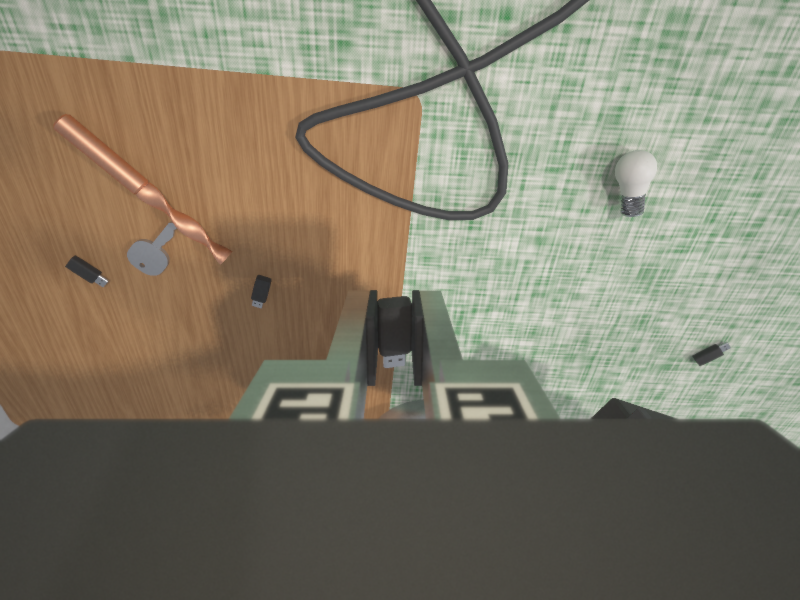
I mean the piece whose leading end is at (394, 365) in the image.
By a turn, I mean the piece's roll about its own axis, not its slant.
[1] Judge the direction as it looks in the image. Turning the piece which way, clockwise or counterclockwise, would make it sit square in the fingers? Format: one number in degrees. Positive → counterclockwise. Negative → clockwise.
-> -11
